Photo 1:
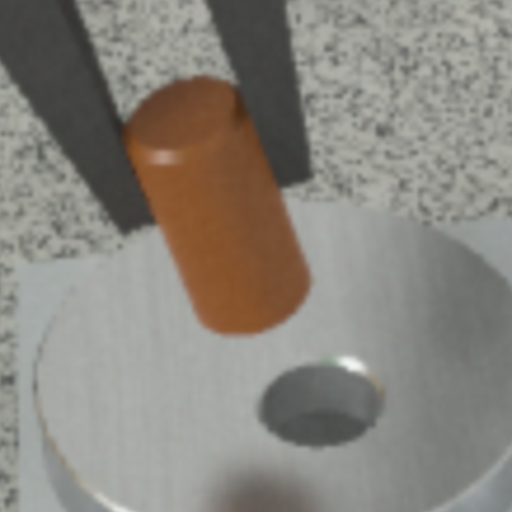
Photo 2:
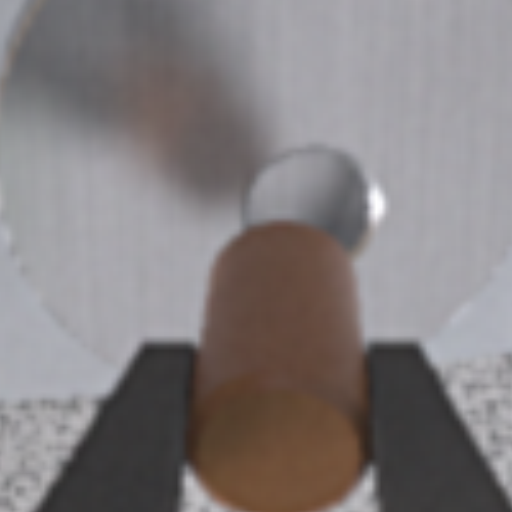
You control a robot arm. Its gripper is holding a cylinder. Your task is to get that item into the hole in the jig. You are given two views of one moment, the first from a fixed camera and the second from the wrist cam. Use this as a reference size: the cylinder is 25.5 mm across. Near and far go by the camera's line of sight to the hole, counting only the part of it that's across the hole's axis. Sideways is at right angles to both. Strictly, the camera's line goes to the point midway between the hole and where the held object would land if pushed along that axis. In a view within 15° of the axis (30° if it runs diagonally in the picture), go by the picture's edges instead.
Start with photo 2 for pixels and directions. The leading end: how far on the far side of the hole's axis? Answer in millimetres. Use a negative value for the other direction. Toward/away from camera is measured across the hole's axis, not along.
-6
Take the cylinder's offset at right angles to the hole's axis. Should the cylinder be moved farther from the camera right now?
Yes
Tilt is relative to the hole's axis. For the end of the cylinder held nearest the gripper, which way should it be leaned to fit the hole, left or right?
right
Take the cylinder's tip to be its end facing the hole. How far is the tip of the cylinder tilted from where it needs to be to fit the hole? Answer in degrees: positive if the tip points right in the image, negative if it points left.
+12°
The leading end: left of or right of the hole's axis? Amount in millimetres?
11 mm left
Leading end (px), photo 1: (254, 298)
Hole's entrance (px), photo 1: (319, 400)
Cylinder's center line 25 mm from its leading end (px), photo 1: (221, 212)
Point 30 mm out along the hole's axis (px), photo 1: (314, 297)
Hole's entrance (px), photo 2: (311, 214)
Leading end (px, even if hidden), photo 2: (283, 283)
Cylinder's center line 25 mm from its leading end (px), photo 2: (281, 356)
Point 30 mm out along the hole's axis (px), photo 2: (351, 279)
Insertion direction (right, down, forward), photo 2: [-0.22, -0.24, 0.95]
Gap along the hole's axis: 30 mm
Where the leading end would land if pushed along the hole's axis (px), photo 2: (249, 215)
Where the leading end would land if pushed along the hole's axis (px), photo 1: (262, 403)
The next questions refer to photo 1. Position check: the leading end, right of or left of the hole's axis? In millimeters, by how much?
12 mm left
